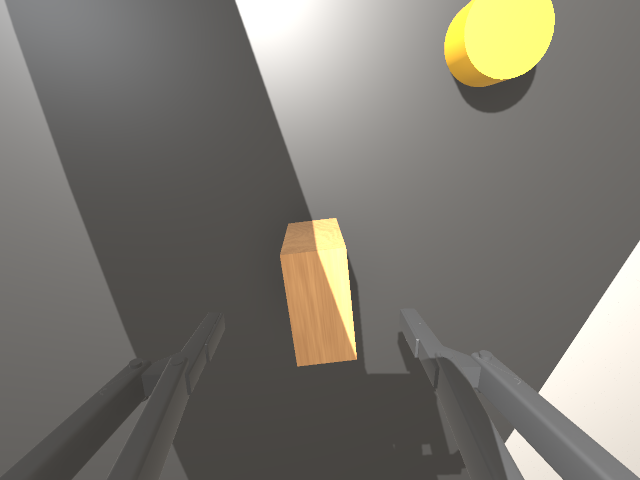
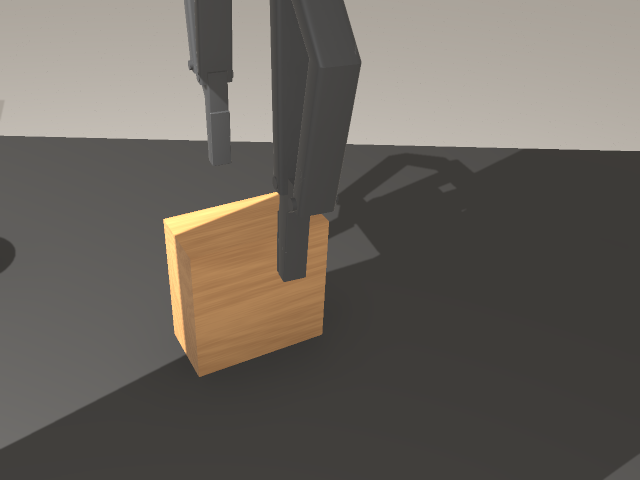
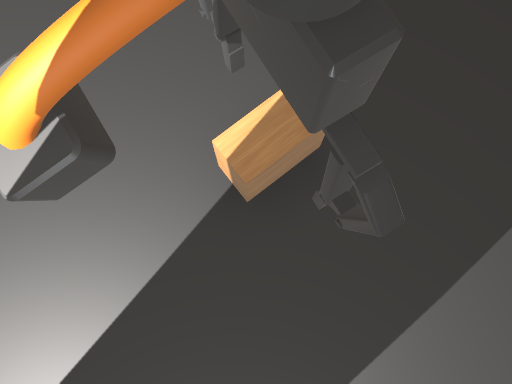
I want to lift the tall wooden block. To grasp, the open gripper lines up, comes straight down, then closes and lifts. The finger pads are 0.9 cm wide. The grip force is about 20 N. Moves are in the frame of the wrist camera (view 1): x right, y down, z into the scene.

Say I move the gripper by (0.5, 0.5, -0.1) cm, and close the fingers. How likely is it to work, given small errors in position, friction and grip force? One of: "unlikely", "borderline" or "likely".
unlikely

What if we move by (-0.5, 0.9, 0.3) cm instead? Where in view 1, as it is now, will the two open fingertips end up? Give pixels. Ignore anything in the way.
(216, 337) and (388, 333)
